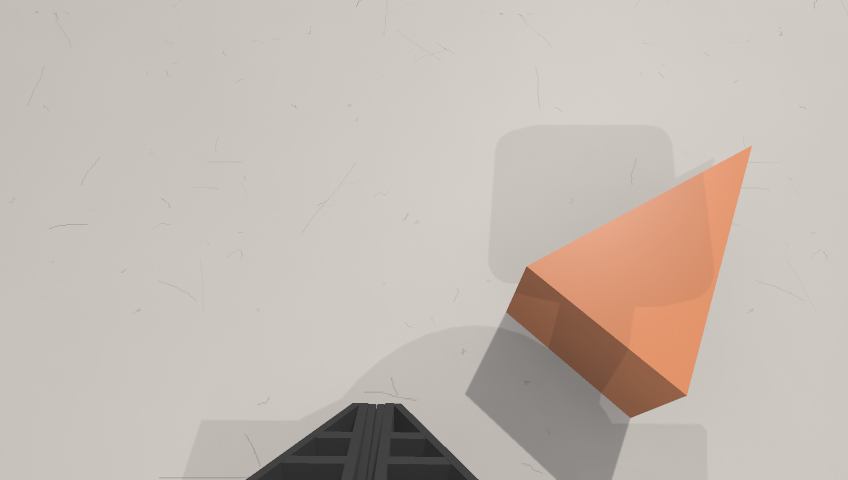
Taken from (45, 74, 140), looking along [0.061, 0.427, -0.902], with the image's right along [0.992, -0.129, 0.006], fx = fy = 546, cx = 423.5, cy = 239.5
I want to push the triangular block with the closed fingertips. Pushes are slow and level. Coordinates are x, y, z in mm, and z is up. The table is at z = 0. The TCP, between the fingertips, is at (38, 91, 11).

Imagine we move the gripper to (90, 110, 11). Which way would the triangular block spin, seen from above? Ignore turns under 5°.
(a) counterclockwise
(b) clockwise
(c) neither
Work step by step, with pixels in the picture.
The push goes from (377, 419) to (581, 313).
In the picture, it goes mostly right.
The center of mass is at (632, 286). Projected to the push's height, it's at (625, 293).
The push's line passes through the center of mass.
Pushing right, through the center of mass, slides it with almost no turn.
Answer: c
